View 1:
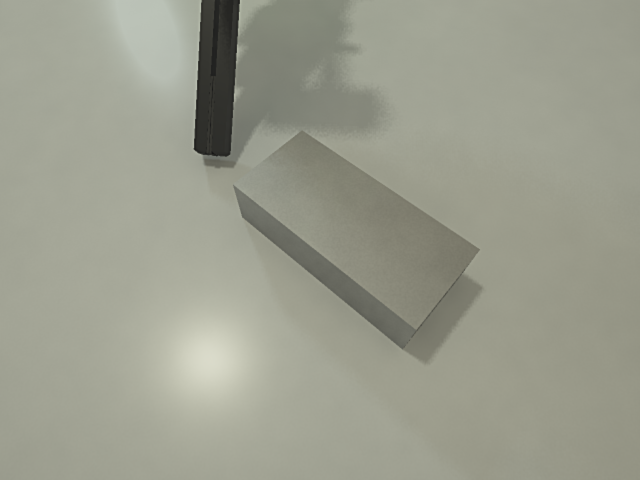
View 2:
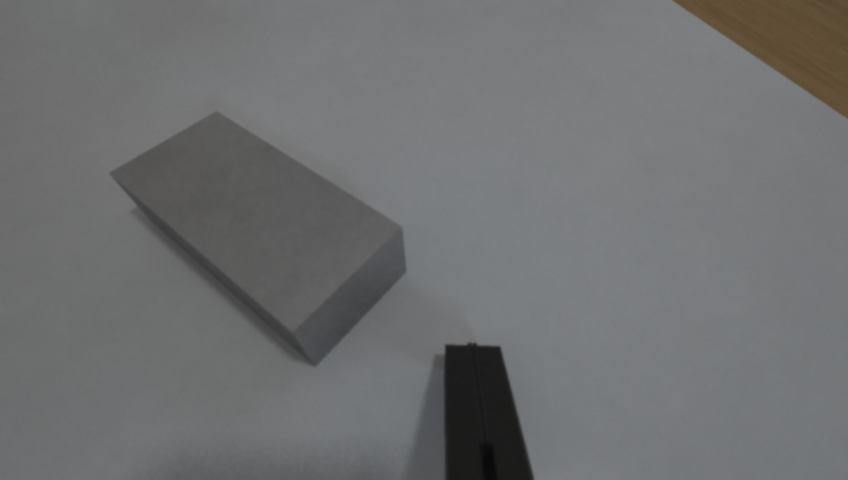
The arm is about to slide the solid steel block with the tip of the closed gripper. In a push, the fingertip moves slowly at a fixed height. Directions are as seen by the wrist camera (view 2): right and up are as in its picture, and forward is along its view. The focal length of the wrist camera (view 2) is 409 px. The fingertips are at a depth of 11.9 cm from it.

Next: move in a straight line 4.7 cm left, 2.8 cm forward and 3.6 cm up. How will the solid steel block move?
It slides, and turns counterclockwise by about 10° (seen from above).

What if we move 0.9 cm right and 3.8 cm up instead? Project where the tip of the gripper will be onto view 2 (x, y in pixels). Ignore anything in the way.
(503, 230)

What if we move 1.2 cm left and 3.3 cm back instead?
(432, 403)

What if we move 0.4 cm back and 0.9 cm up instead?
(473, 331)
